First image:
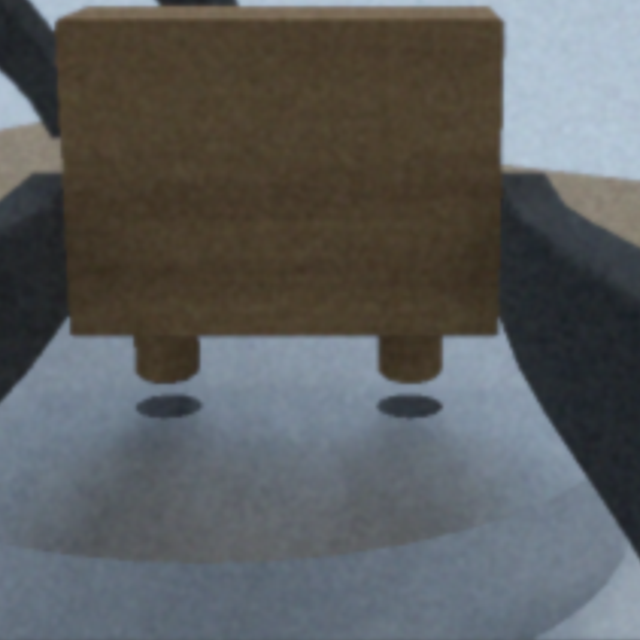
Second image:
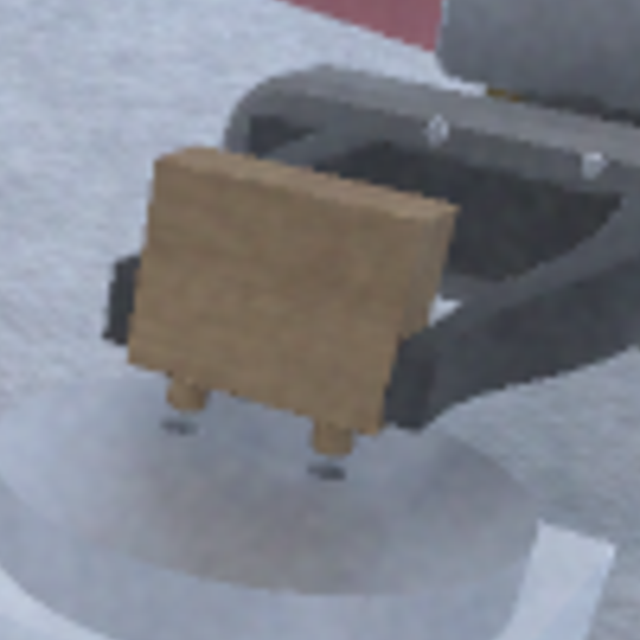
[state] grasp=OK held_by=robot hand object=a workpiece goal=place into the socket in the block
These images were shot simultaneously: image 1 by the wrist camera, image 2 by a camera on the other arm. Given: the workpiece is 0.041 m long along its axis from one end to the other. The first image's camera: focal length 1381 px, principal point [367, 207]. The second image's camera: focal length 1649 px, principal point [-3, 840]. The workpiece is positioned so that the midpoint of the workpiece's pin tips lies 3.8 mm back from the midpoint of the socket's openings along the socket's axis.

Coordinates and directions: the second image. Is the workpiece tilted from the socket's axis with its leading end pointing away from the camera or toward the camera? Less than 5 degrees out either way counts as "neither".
neither
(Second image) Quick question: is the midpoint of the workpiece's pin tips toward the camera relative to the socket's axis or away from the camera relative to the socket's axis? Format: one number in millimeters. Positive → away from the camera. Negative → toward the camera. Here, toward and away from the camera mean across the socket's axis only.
0.0
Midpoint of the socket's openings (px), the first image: [289, 406]
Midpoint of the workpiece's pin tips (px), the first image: [288, 374]
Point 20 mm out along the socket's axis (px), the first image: [287, 234]
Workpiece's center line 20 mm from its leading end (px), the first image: [286, 201]
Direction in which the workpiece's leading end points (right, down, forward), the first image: [0.00, 0.98, 0.22]
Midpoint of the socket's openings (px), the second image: [252, 448]
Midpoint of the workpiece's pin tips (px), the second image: [256, 427]
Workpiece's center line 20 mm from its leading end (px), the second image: [279, 311]
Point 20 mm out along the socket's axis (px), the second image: [274, 333]
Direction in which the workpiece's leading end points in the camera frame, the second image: [-0.09, 0.82, 0.57]
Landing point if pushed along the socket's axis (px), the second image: [252, 448]
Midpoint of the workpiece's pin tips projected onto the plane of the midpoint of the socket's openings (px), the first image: [289, 406]
